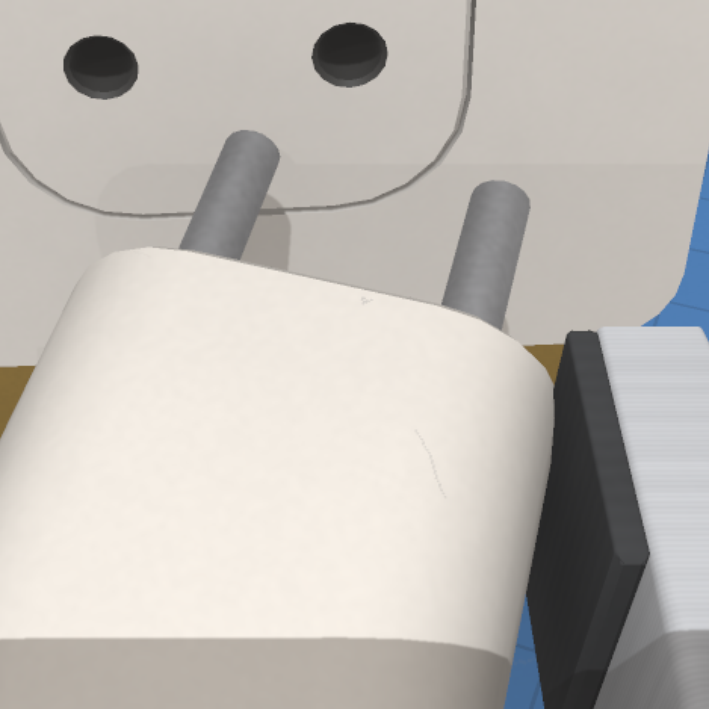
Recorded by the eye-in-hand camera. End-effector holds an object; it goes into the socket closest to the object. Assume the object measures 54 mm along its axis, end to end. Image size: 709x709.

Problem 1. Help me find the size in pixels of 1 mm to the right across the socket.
13.1
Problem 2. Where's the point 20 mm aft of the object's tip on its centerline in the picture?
(305, 379)
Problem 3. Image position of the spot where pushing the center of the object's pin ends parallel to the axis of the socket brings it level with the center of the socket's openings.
(370, 118)
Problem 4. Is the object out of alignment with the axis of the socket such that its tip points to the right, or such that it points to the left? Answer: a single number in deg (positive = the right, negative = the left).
17
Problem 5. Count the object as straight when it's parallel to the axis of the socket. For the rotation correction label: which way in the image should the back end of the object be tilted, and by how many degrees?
Right, 17°
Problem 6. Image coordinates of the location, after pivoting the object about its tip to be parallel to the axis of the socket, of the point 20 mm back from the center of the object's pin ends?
(395, 359)
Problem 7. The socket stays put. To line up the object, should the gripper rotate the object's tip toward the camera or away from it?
Rotate the tip 8° away from the camera.
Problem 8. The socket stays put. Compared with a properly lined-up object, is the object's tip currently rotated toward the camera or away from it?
The tip is rotated 8° toward the camera.
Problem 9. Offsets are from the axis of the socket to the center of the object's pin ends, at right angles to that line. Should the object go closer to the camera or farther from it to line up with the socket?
Closer
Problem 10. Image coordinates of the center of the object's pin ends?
(375, 171)
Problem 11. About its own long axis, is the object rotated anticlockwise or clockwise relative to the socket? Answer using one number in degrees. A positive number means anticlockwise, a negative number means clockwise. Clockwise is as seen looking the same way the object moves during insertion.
-4
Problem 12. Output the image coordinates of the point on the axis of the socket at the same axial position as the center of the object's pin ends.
(223, 114)
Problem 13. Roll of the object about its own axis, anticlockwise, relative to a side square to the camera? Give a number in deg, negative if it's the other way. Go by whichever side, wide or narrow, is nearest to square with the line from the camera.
10
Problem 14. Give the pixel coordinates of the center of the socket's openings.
(224, 61)
